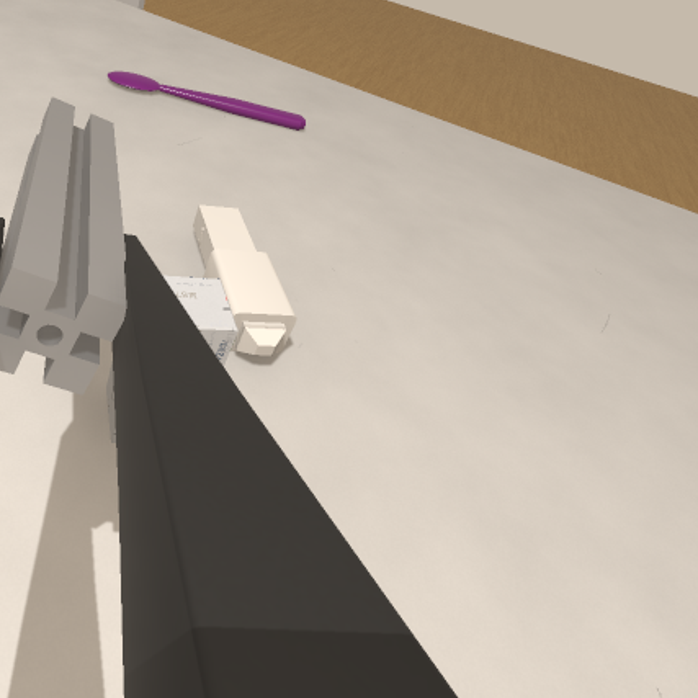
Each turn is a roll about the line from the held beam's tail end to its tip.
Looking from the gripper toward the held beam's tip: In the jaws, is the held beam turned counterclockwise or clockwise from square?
Clockwise
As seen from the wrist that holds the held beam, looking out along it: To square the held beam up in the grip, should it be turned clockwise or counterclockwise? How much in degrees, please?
Counterclockwise, 15.0 degrees
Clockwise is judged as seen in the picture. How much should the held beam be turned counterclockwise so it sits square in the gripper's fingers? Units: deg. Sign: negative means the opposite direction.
15.0
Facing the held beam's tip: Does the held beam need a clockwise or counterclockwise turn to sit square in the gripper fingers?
Clockwise
